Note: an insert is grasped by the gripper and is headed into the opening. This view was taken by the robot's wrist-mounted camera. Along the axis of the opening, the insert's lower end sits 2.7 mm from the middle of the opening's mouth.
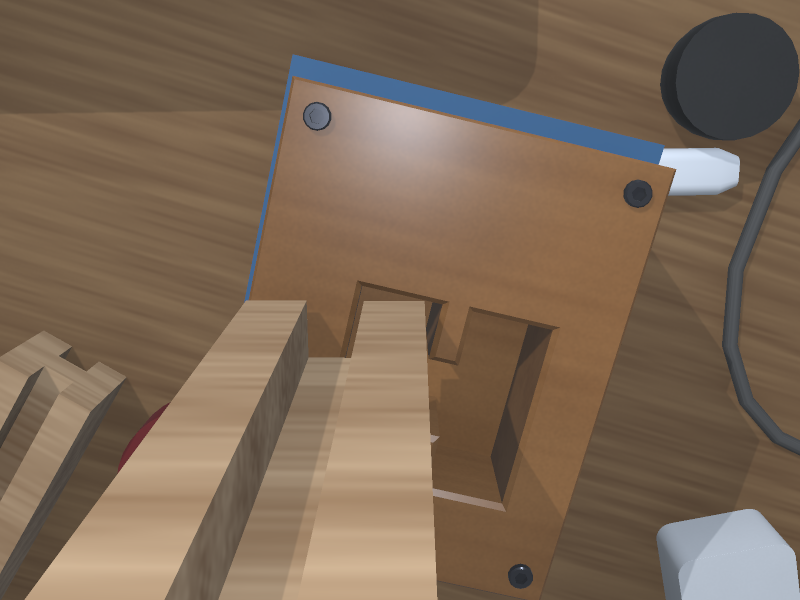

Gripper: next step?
Swing the insert's back end 3° nearer to the camera, pivoting on its leading end. Roll it 13° clockwise, as seen from its back end. Move the insert 1.78 cm to the right and 0.28 cm further from the camera. Then push it straight in.
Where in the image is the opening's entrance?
(434, 400)
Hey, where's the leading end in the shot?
(337, 383)
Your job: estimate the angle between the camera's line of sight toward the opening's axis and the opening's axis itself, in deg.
21°
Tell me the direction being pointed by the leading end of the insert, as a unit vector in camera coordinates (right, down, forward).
[0.02, -0.28, 0.96]
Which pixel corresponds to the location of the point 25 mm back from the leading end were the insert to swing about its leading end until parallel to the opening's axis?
(322, 441)
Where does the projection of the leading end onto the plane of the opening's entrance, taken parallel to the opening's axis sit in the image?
(338, 378)
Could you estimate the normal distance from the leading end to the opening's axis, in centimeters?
1.80 cm
